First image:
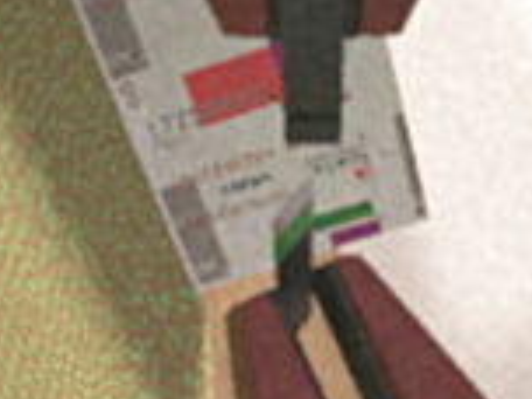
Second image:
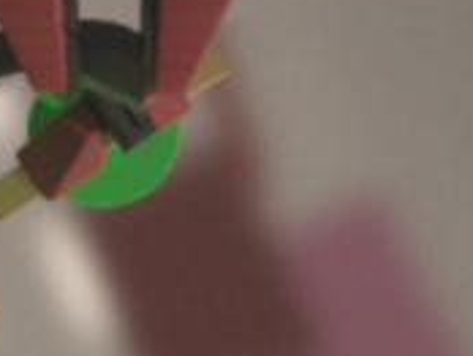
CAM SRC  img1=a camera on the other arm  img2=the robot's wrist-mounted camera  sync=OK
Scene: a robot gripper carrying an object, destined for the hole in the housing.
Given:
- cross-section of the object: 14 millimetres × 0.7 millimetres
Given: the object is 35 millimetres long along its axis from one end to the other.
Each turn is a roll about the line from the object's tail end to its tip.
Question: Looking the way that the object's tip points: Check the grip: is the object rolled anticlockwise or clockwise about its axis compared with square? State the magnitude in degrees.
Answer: 28.5° clockwise

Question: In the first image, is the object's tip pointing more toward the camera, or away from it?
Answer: Toward

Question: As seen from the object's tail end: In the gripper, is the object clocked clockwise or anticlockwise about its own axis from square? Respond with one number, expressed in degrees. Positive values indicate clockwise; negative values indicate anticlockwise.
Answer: +28.5

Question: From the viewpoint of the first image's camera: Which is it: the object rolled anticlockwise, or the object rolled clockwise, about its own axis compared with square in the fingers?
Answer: Anticlockwise
